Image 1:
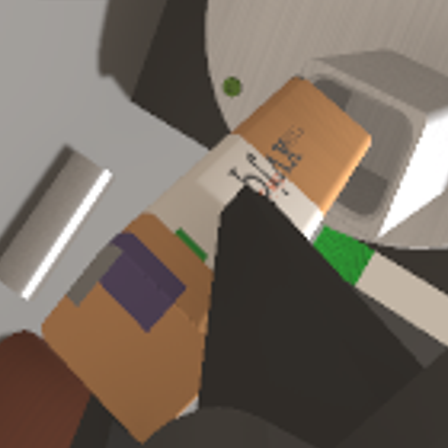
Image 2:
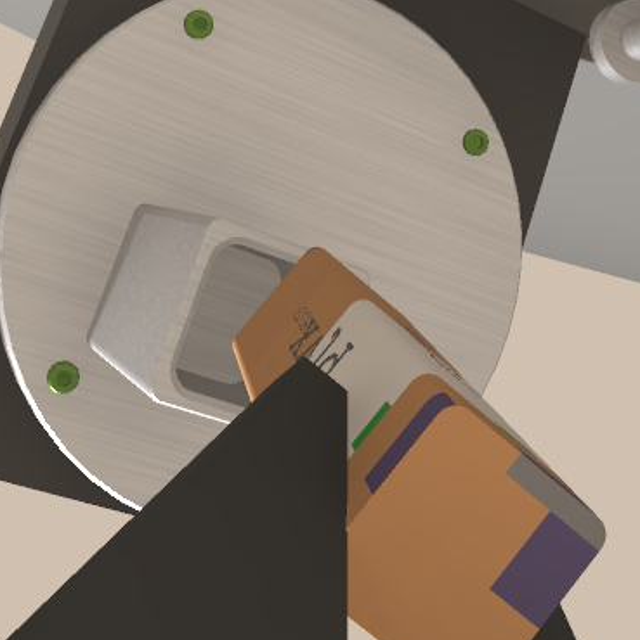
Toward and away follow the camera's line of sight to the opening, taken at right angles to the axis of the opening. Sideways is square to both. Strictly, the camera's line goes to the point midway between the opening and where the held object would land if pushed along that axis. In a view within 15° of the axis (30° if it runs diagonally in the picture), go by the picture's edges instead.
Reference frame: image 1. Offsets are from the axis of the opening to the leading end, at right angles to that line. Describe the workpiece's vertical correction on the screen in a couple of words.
Move it down

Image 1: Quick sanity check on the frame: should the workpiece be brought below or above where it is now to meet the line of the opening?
Below

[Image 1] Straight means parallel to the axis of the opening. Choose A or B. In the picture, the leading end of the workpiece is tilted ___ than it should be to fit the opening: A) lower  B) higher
B

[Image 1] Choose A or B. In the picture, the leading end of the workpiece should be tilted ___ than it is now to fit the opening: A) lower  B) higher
A

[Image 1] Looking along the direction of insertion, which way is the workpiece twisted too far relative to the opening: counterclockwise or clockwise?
clockwise

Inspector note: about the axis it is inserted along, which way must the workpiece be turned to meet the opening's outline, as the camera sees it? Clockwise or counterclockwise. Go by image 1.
counterclockwise

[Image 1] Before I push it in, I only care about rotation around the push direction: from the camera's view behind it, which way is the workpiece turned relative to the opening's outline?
Clockwise
